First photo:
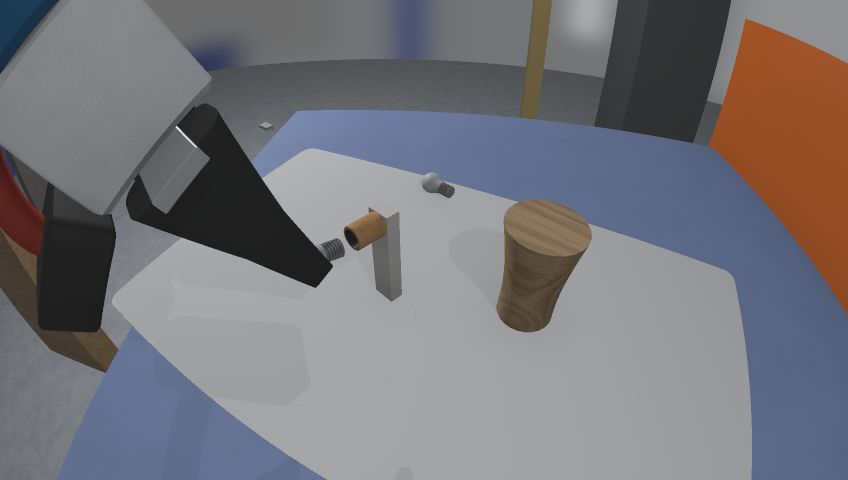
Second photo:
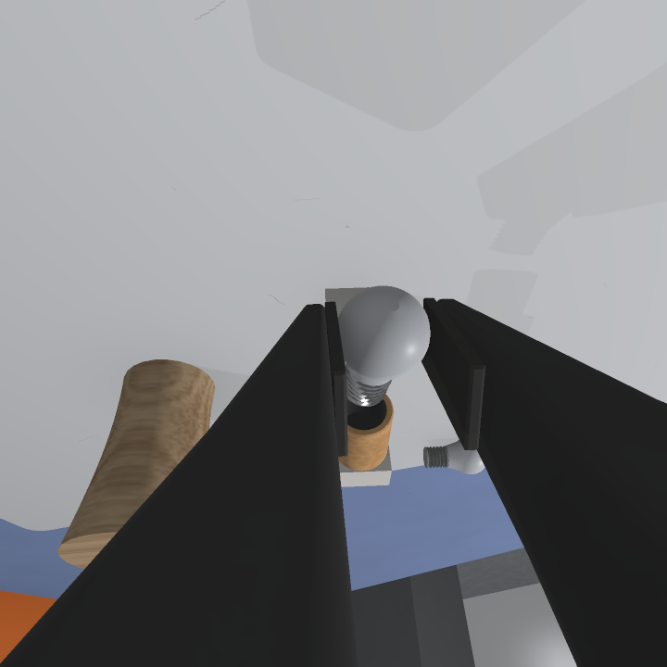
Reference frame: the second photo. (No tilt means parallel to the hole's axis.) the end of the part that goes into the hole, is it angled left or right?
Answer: left

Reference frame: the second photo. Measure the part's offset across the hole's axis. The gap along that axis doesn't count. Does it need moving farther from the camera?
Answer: No.

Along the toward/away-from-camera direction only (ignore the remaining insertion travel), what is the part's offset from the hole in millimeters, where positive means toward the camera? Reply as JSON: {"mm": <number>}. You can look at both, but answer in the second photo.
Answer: {"mm": -1.2}

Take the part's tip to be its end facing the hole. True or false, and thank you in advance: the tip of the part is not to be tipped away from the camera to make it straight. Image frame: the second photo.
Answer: True

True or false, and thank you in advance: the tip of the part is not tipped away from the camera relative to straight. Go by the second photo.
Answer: False

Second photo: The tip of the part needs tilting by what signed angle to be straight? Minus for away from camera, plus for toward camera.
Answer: +5°
